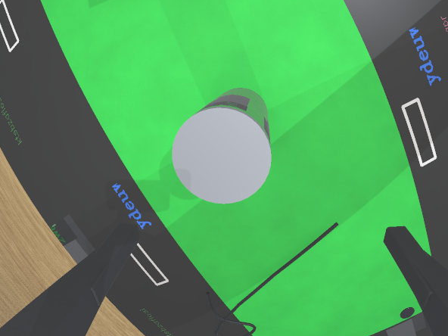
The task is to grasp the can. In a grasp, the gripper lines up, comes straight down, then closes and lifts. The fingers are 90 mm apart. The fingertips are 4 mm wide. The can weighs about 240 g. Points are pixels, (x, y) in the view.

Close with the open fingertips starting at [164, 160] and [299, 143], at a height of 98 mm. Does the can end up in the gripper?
Yes
